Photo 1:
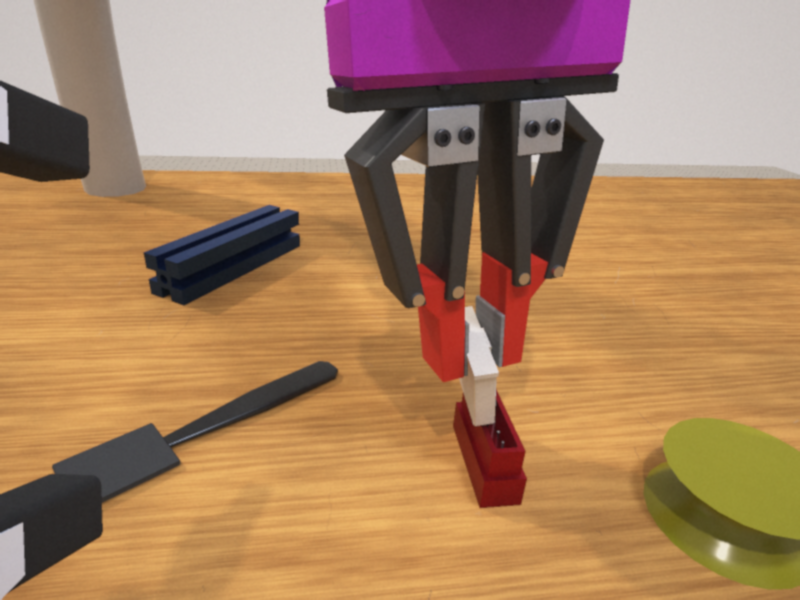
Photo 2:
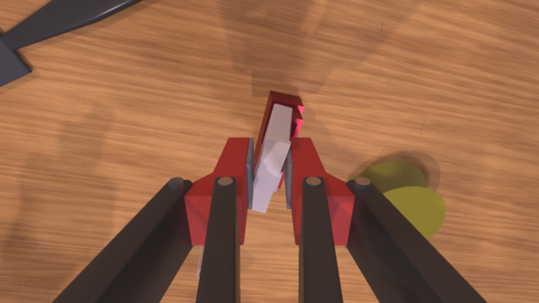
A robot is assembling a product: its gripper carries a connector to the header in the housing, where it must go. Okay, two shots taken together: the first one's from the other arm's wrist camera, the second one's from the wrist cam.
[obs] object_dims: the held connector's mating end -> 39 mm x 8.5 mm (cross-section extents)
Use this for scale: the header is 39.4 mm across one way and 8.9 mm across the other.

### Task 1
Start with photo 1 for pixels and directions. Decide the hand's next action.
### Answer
Tilt the connector's tail end 5° right and 10° away from the camera, pivoting on its leading end. Move the connector 9.7 mm right and 7.7 mm toward the camera. Then guide it straight in.
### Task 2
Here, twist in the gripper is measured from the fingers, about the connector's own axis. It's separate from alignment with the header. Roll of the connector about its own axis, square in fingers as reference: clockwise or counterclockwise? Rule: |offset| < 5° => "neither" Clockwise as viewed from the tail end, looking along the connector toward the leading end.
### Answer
clockwise
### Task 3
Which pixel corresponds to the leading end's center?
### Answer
(472, 389)
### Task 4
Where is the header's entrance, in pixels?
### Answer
(492, 413)
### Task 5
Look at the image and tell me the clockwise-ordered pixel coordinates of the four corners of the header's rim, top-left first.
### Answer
(470, 385), (489, 384), (518, 447), (496, 448)
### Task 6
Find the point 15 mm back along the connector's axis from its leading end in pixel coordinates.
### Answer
(472, 363)
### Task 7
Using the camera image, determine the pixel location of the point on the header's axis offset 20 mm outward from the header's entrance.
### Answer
(499, 374)
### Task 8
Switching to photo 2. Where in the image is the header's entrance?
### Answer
(278, 154)
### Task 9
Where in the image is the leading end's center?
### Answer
(272, 139)
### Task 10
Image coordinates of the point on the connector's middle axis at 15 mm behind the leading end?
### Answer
(269, 158)
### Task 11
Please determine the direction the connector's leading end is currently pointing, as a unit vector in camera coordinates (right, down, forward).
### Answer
[0.11, -0.60, 0.79]
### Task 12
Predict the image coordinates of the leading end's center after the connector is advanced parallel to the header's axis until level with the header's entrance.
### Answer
(272, 134)
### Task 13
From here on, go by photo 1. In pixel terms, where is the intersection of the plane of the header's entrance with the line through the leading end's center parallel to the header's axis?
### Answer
(471, 398)
